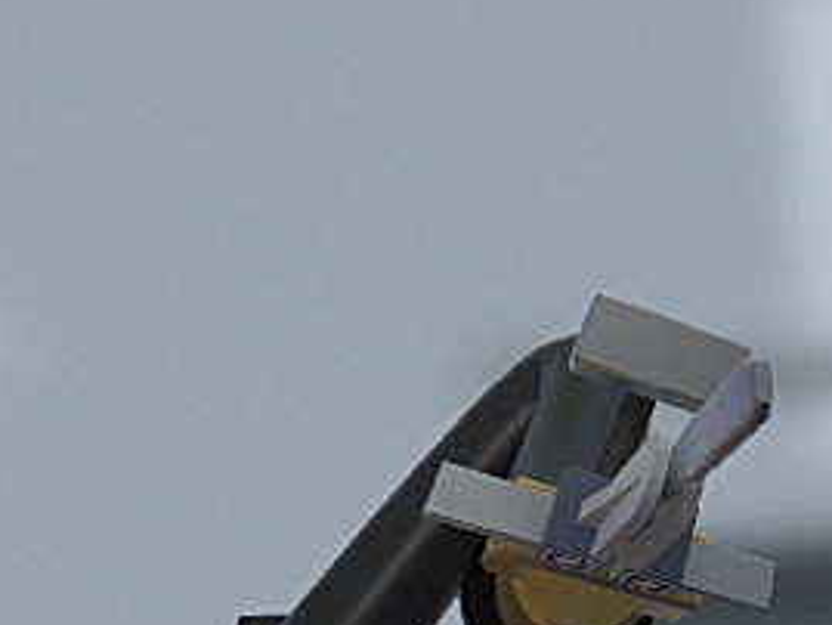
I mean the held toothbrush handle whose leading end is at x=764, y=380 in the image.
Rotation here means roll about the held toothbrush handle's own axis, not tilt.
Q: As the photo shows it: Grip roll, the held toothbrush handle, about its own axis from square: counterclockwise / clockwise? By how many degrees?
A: counterclockwise, 15°
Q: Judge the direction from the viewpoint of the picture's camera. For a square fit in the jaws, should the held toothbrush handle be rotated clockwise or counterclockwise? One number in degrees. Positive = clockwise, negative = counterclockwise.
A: 15
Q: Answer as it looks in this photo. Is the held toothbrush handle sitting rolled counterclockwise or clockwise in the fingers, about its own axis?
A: counterclockwise
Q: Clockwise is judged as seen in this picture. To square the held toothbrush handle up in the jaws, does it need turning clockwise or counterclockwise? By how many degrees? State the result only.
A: clockwise, 15°
